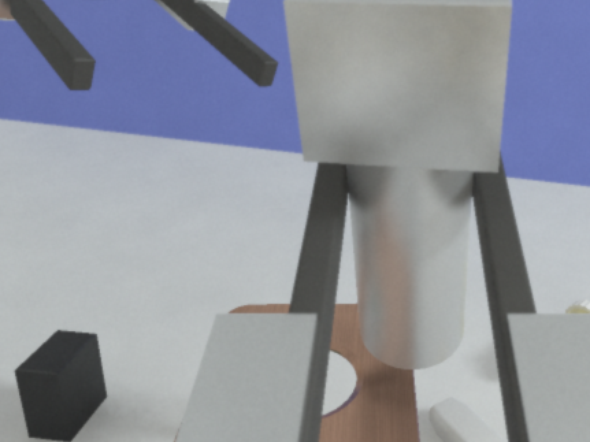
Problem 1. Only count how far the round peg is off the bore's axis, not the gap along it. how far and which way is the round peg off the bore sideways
30.2 mm right
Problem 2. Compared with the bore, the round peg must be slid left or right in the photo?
Left
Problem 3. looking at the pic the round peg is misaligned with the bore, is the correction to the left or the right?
to the left
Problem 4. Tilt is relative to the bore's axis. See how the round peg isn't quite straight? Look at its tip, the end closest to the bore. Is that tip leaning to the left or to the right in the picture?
Right
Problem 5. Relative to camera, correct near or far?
Near
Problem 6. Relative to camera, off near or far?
Far
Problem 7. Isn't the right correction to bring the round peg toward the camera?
Yes
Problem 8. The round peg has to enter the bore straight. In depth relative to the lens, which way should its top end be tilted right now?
Away from the lens
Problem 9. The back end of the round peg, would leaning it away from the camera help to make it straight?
Yes
